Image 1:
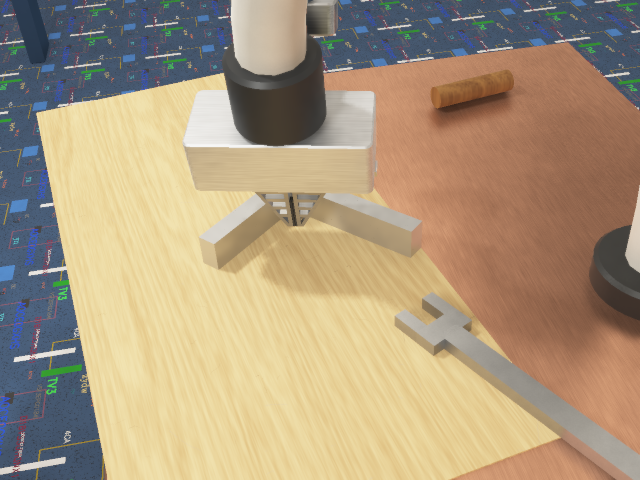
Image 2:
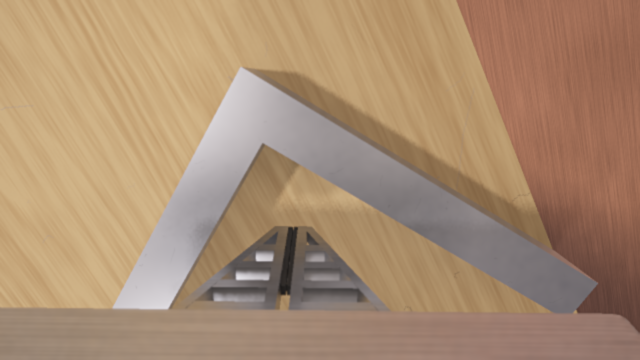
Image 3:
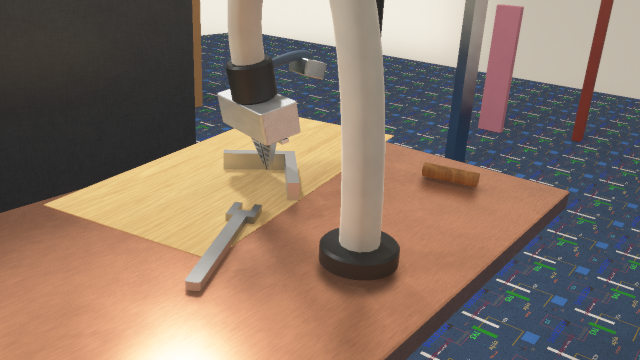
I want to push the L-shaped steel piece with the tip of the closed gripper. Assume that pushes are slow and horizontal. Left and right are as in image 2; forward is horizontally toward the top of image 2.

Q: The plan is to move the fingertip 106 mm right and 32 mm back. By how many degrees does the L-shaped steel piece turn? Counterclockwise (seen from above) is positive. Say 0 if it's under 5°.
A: 0

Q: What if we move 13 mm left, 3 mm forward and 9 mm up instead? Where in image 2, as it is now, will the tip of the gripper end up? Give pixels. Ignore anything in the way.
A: (253, 232)
